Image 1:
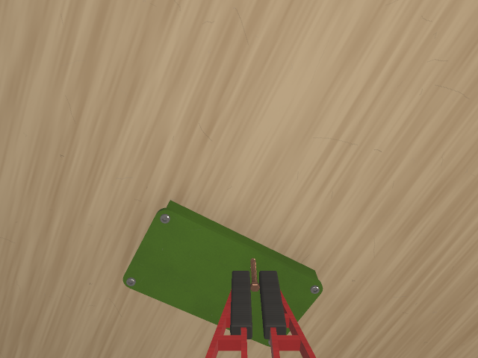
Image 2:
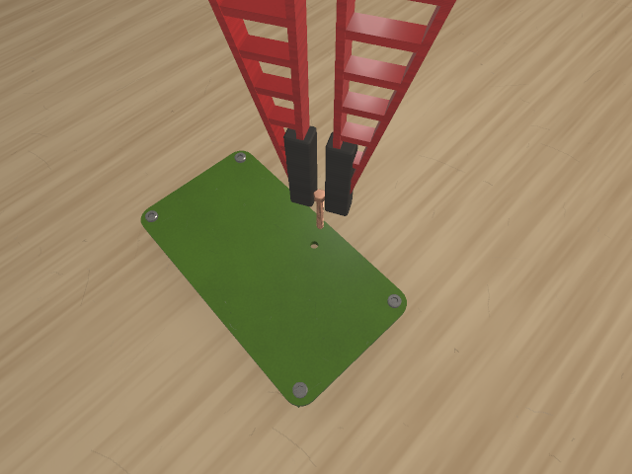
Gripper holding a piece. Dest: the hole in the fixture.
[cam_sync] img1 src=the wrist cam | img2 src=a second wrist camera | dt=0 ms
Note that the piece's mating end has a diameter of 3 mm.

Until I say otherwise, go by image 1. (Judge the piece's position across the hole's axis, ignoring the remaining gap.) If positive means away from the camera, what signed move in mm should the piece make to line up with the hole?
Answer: +8.1 mm

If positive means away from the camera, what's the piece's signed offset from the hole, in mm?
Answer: -8.1 mm
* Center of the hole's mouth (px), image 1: (252, 269)
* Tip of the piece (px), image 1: (253, 260)
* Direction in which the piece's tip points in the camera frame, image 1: [0.00, -0.37, 0.93]
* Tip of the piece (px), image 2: (320, 226)
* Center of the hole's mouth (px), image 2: (314, 244)
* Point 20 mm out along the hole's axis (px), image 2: (313, 219)
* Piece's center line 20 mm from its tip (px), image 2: (319, 199)
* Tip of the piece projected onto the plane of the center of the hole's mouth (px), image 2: (320, 229)
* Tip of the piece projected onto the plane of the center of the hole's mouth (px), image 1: (252, 257)

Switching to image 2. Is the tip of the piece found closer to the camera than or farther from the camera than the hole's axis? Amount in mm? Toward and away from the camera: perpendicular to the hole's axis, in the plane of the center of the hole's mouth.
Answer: Farther, 7.6 mm

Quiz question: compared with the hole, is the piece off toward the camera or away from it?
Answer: Away from it
